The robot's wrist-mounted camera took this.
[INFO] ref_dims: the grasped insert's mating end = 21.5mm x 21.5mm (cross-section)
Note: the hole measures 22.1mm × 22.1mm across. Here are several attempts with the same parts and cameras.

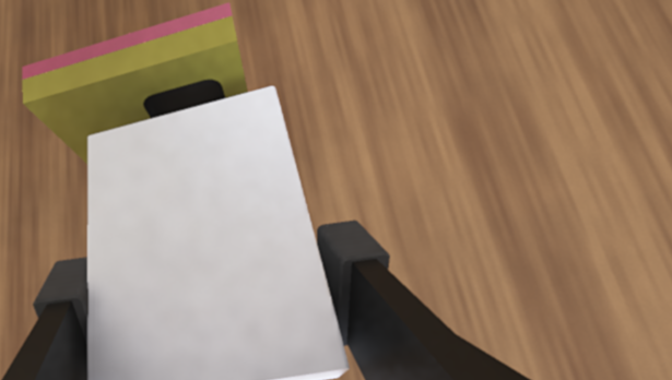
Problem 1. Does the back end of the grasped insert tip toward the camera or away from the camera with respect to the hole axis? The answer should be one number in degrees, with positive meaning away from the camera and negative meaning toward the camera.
-3.6
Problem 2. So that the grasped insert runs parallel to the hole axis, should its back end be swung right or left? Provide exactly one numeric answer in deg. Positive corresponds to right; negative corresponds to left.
0.7
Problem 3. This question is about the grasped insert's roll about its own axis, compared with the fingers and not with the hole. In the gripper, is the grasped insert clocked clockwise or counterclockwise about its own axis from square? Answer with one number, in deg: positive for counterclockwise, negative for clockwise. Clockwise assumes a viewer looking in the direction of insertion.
10.7
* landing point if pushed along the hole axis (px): [189, 112]

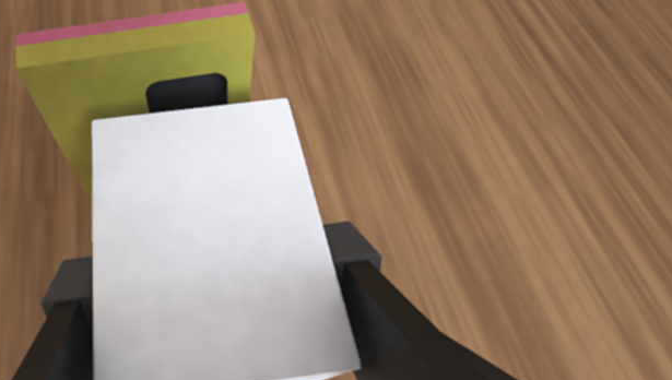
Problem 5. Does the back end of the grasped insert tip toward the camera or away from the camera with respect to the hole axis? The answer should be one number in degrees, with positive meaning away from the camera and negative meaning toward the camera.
3.0
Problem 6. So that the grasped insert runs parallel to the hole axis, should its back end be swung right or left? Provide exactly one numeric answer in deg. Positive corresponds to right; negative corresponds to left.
3.2
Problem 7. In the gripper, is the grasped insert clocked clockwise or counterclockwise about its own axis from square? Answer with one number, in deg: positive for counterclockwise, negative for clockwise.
-1.6
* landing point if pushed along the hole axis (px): [188, 117]

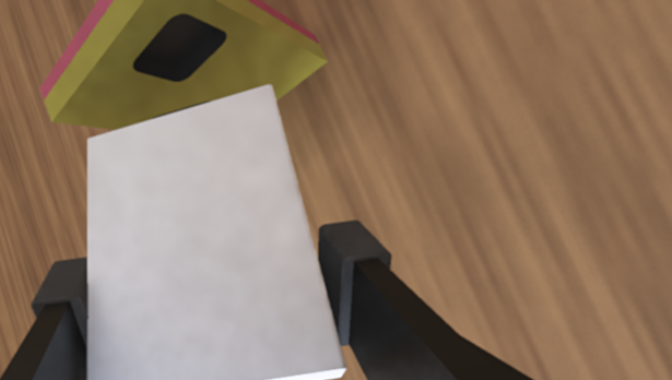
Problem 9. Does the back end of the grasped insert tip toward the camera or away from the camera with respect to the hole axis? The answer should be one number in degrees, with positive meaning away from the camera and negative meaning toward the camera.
-14.9
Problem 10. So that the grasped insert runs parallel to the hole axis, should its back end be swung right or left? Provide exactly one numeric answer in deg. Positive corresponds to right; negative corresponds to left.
11.1
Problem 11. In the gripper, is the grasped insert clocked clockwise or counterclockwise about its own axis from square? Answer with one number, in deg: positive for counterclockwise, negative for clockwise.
12.8
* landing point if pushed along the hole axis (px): [166, 67]

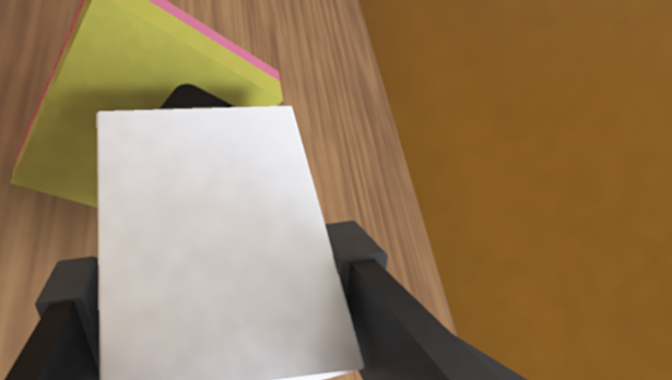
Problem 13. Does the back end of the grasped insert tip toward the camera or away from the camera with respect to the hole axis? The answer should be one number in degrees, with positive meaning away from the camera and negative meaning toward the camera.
3.5
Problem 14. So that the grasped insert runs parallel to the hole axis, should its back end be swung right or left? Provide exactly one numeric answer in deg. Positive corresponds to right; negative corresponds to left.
-4.7
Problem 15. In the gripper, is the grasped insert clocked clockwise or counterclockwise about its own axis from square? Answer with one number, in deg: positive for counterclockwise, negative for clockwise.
-8.5
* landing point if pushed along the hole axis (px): [190, 107]

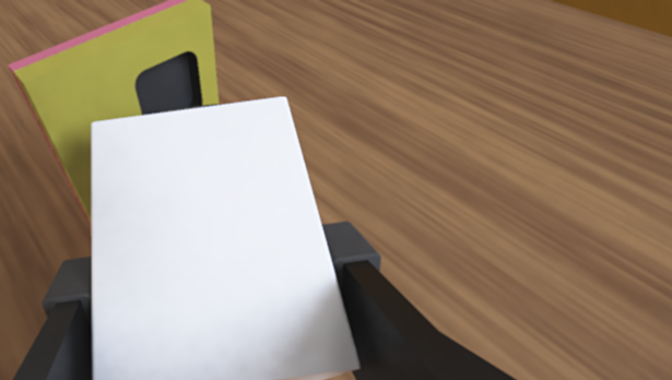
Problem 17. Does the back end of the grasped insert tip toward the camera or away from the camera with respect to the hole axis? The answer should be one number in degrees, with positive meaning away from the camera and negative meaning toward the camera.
-3.5
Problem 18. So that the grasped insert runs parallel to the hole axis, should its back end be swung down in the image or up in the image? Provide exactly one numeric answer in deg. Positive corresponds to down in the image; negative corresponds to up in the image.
-33.0
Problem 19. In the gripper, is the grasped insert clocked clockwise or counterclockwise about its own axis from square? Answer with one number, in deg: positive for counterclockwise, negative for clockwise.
0.0
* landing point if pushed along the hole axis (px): [156, 103]

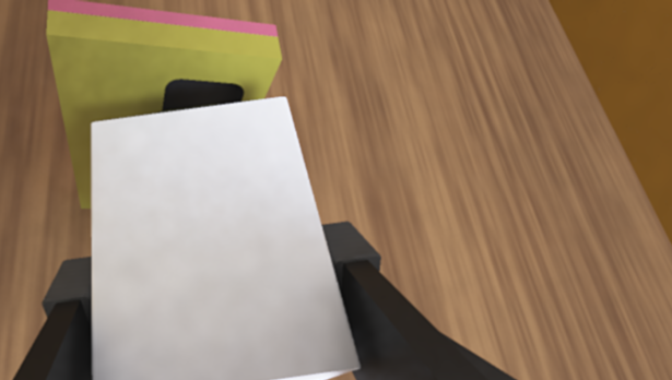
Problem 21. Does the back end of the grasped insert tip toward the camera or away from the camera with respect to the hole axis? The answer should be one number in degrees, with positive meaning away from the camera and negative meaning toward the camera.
-0.7
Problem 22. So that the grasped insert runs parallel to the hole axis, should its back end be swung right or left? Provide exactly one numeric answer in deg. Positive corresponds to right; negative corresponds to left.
-2.3
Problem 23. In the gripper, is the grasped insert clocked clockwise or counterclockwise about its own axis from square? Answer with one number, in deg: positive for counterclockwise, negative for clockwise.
0.0
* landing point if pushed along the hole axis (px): [189, 110]

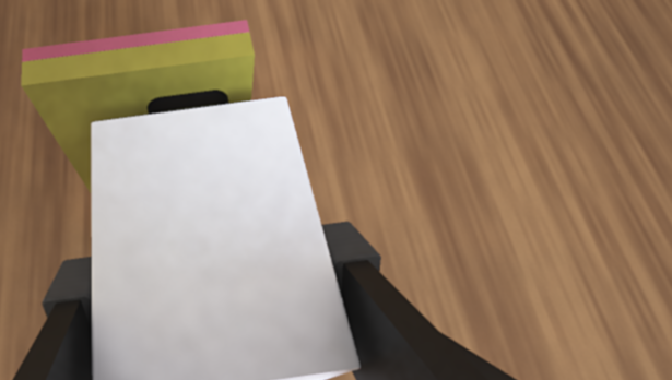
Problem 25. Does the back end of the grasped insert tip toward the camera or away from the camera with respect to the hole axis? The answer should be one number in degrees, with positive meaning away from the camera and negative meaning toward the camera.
0.0
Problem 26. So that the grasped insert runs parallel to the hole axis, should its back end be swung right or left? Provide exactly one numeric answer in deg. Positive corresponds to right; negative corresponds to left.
0.0
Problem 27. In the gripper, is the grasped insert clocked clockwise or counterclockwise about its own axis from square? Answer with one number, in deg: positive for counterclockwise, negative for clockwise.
0.0
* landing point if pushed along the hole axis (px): [190, 121]

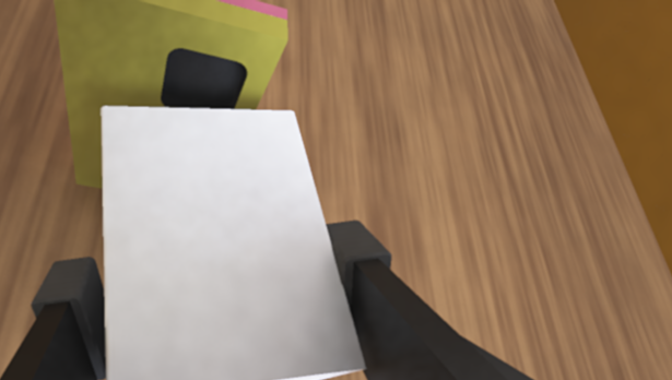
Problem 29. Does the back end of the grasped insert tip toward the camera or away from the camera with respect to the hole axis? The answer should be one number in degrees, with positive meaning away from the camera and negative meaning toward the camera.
2.3
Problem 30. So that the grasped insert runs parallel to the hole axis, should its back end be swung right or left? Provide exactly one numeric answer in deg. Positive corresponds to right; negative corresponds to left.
-10.9
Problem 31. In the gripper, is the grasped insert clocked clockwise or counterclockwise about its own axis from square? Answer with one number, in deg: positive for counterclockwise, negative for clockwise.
-12.9
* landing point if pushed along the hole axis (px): [194, 99]
